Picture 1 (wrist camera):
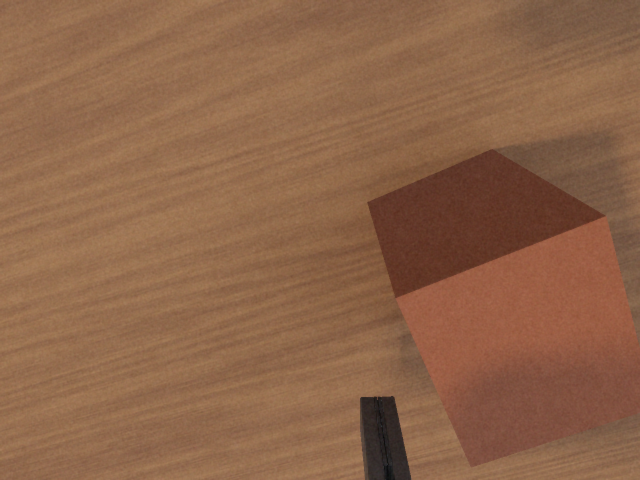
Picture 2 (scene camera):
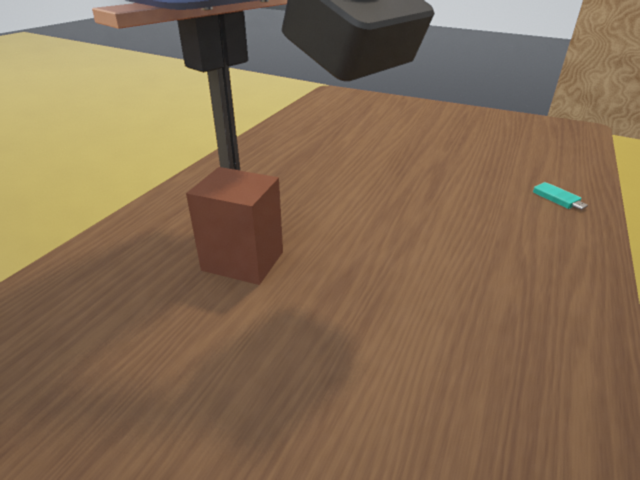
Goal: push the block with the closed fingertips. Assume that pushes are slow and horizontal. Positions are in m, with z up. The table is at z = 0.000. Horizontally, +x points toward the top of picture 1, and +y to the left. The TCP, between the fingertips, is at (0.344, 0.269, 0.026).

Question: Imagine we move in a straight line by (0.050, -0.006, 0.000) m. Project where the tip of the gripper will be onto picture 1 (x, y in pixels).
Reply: (418, 206)

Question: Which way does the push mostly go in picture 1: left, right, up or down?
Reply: up

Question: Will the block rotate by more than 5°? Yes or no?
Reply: Yes
